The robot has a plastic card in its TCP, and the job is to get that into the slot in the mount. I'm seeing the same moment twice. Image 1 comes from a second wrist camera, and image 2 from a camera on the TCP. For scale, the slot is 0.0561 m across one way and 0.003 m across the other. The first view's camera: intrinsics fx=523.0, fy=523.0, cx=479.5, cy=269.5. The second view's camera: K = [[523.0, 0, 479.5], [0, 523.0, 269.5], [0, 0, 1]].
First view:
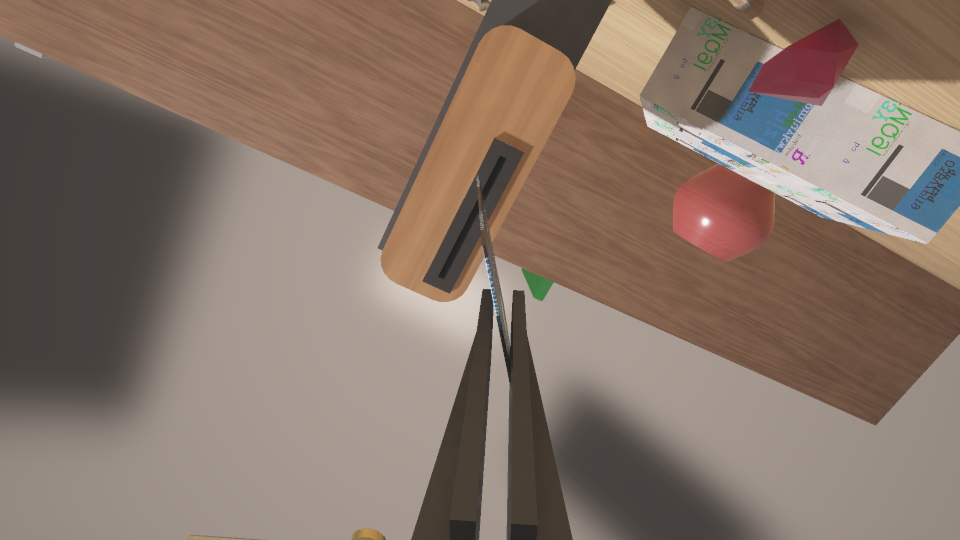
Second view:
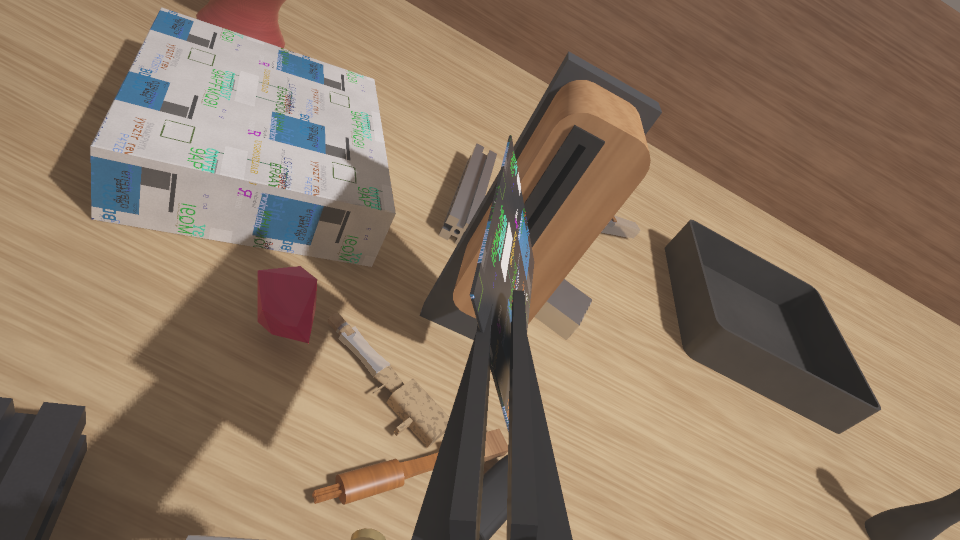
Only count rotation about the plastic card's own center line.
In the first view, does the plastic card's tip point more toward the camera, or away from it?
away
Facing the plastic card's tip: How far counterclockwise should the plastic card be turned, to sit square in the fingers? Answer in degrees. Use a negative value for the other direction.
12
